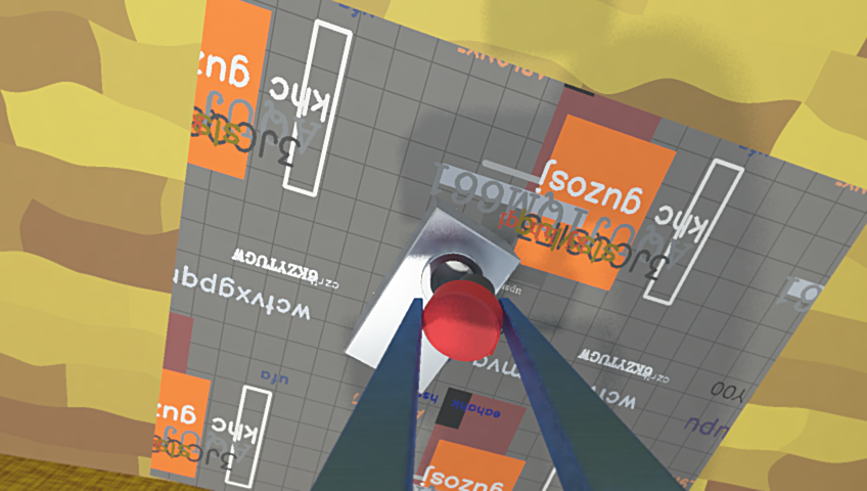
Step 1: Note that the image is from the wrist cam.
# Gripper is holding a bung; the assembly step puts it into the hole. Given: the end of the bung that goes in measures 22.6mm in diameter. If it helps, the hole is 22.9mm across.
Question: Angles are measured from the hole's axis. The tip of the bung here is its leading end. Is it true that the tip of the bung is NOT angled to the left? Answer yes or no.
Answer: yes
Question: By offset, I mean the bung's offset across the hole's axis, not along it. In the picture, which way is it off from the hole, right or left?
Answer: right
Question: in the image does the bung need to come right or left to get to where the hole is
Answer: left
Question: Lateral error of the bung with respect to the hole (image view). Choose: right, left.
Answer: Right
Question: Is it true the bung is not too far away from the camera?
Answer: No
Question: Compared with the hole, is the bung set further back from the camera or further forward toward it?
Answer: Further back
